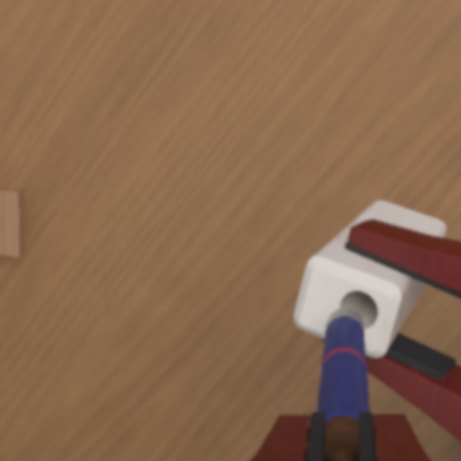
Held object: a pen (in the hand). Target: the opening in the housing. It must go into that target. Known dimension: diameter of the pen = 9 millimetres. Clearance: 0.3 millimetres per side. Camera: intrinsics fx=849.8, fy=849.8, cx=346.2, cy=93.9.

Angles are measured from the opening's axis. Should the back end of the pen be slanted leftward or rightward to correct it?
It should be slanted leftward.
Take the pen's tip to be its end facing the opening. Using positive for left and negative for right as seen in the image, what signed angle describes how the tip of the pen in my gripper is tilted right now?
17°
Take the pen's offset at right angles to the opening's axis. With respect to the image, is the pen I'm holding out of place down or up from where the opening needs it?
down
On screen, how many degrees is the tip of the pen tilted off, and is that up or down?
8°, down
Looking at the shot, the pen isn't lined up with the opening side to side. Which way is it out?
Left
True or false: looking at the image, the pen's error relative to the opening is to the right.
False
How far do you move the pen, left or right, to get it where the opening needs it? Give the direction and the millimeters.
2 mm right
